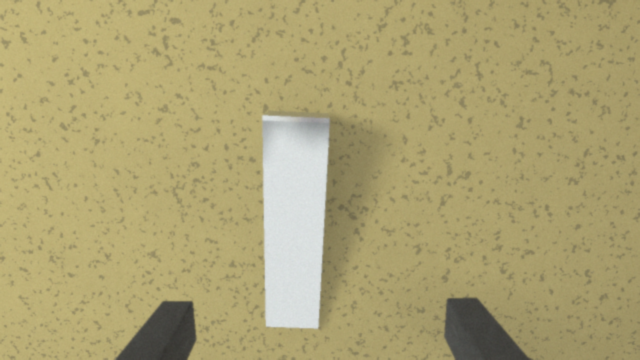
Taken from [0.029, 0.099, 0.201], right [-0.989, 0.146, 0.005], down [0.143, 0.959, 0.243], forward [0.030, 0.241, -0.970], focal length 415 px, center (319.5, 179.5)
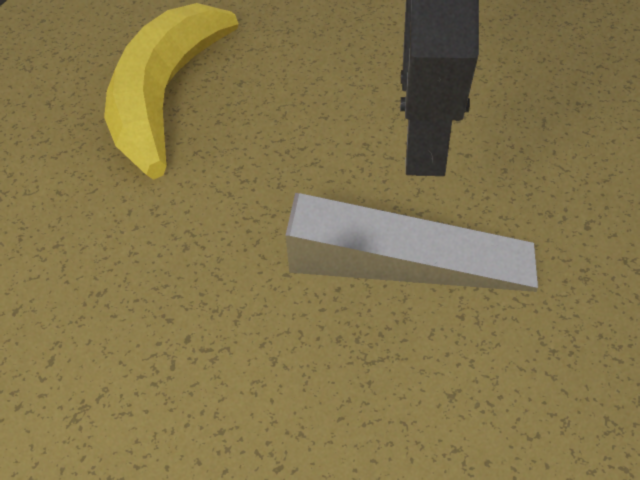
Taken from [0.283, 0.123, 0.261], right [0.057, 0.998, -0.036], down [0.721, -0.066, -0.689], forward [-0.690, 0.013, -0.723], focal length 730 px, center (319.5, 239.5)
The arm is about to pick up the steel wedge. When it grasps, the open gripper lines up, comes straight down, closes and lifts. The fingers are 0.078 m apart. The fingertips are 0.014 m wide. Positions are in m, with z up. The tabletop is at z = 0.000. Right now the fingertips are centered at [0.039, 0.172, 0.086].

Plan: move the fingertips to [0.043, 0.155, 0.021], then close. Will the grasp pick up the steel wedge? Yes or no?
No

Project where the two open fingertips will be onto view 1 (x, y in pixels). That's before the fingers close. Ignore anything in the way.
[217, 207] and [389, 205]

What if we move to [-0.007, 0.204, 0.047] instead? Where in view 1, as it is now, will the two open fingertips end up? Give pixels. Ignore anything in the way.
[344, 320] and [532, 318]
